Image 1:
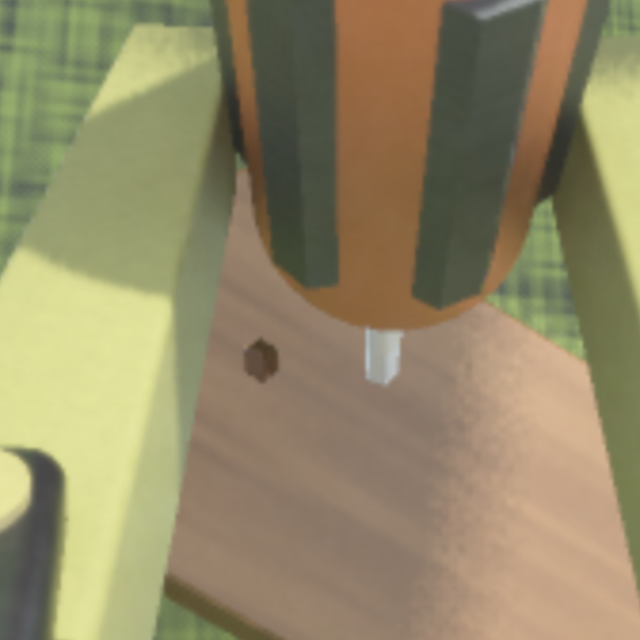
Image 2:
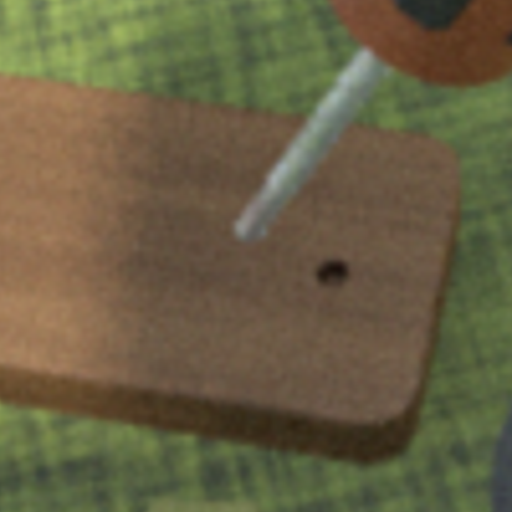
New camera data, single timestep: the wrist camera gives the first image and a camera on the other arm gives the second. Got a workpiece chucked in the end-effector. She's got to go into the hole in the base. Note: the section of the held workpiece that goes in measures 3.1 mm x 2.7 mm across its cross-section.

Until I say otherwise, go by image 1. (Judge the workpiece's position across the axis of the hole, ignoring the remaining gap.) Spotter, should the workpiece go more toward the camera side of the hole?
Yes
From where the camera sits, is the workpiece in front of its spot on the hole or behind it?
behind
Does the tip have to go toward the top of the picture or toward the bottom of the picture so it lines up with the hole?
up
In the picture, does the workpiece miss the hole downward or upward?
It misses downward in the picture.
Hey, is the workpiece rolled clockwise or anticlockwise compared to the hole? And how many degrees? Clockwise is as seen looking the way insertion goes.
Unclear from this view: somewhere between 6 degrees clockwise and 24 degrees anticlockwise. I'd look again from closer, or from another side.
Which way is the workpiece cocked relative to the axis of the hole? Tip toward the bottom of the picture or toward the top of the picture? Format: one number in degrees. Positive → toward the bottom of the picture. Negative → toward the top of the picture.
15
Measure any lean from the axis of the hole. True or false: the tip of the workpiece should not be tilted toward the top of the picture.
False
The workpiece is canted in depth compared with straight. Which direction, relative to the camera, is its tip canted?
Away from the camera
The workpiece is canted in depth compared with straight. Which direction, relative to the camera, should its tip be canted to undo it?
Toward the camera
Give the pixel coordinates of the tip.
(381, 368)
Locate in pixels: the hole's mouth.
(261, 360)
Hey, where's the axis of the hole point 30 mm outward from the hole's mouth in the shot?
(395, 315)
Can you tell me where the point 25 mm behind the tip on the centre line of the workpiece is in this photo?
(386, 280)
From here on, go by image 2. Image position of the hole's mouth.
(333, 273)
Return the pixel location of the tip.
(248, 231)
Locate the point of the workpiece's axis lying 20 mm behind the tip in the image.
(319, 135)
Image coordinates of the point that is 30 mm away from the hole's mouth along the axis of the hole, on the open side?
(316, 107)
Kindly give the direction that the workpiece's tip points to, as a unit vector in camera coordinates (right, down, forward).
[-0.39, 0.46, 0.80]
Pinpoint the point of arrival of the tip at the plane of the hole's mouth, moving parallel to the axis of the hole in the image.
(256, 279)
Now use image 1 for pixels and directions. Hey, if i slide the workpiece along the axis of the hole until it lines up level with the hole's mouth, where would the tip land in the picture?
(339, 380)
